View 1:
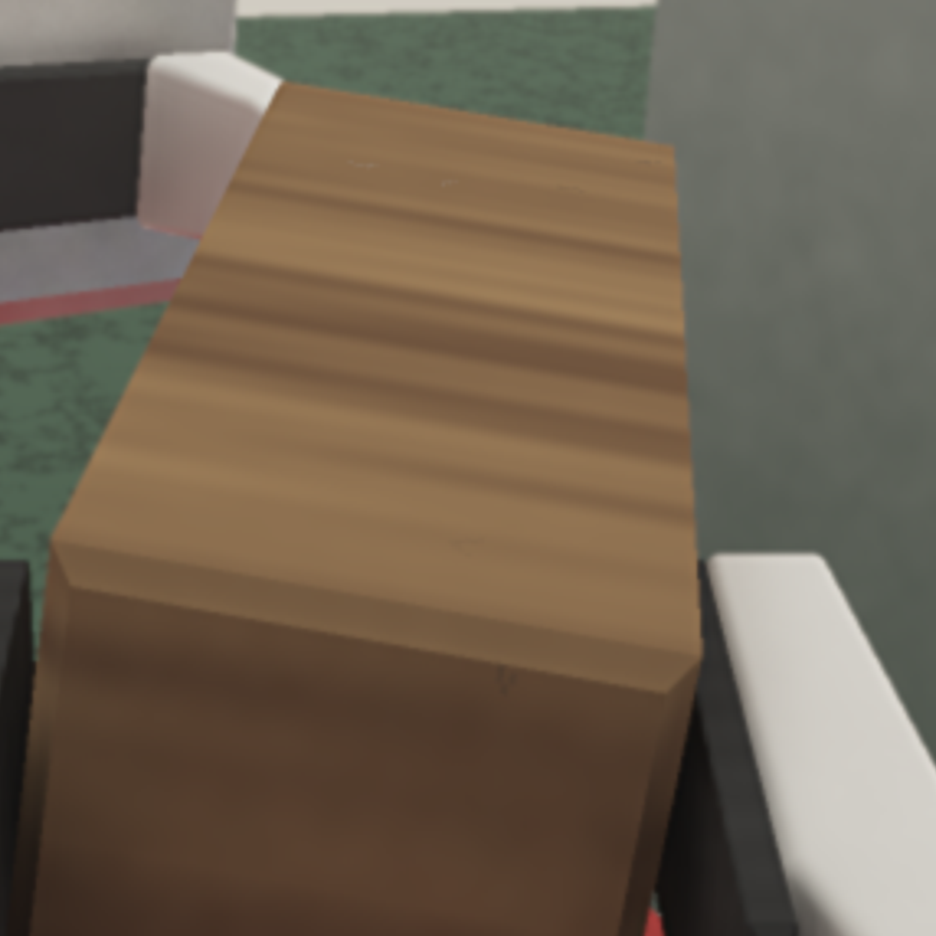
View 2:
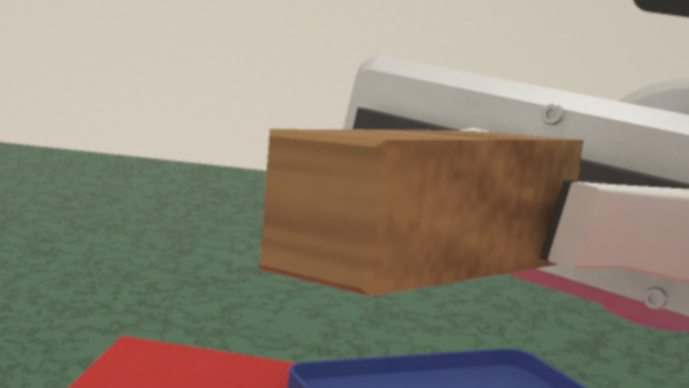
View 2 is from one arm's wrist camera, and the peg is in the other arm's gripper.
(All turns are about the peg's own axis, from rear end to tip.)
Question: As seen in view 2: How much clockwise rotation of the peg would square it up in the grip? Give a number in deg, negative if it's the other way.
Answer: +8
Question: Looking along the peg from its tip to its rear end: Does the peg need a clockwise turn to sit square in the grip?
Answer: Yes
